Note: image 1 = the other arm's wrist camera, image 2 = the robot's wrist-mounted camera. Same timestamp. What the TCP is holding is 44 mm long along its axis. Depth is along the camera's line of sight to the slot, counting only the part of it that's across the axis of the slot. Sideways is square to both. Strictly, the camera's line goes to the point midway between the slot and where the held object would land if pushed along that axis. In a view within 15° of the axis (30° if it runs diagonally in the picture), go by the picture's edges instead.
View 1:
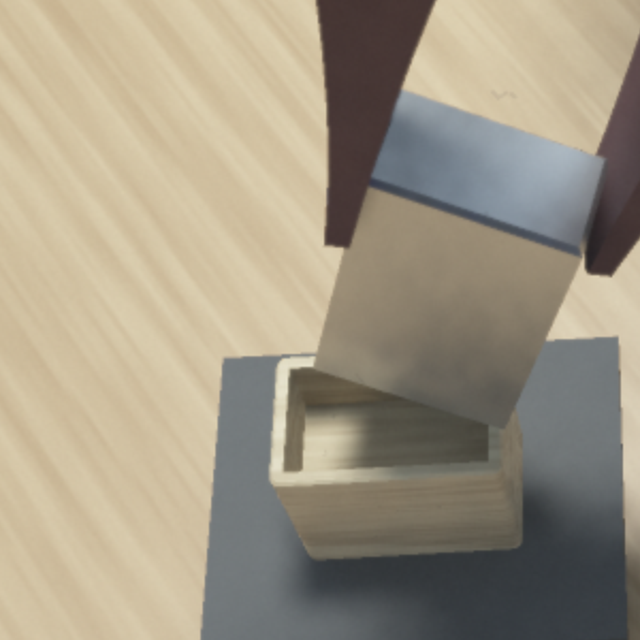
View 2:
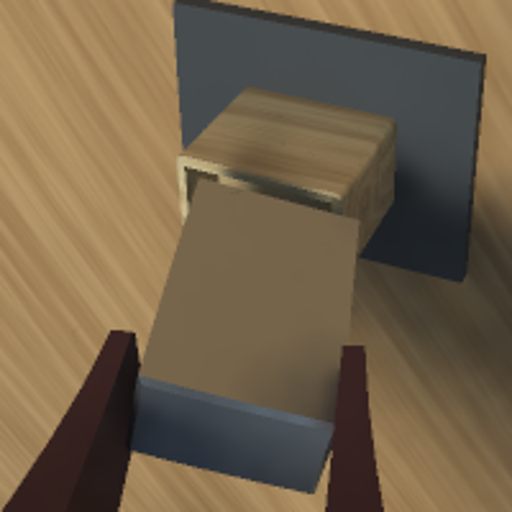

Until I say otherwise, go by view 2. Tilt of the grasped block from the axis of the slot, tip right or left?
left
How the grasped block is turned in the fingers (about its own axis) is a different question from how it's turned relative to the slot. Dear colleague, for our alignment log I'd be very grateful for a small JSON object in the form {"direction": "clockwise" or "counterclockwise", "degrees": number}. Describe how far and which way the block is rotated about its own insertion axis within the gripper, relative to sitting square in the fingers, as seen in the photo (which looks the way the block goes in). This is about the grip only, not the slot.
{"direction": "clockwise", "degrees": 15}
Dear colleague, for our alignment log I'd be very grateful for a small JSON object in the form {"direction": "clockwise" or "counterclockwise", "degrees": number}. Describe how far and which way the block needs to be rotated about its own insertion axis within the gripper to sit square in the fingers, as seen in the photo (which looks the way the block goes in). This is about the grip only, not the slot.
{"direction": "counterclockwise", "degrees": 15}
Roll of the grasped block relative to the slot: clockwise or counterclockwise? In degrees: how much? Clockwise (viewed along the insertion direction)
15° clockwise
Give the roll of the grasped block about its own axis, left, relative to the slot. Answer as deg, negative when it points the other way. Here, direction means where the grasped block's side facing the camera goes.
-15
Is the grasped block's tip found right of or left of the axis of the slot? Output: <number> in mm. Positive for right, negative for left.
2
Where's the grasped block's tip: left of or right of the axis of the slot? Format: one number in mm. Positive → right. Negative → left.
2
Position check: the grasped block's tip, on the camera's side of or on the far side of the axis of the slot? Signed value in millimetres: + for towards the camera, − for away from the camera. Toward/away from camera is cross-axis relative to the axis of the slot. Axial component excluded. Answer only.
7
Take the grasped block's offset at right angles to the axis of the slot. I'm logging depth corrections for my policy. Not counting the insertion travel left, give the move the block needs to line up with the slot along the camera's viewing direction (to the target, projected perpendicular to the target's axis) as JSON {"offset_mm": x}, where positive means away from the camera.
{"offset_mm": 7}
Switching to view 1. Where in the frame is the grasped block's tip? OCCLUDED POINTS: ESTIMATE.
(423,356)
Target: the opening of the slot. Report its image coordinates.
(387,414)
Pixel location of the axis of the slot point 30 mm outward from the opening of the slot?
(345,301)
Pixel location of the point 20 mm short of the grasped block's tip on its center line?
(451,278)
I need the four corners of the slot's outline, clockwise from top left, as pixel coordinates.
(289,368), (489,357), (488,461), (282,472)
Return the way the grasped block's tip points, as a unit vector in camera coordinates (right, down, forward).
[-0.31, 0.49, 0.81]
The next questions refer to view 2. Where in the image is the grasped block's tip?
(269,231)
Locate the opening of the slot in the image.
(257,222)
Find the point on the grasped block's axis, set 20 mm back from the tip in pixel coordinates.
(252,315)
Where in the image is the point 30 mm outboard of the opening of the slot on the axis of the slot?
(169,335)
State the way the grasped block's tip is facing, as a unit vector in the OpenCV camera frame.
[-0.03, -0.52, 0.85]
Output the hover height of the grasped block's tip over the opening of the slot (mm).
7
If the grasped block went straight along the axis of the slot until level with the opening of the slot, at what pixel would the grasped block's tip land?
(288,207)
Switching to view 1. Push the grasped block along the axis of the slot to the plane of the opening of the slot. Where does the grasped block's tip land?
(431,380)
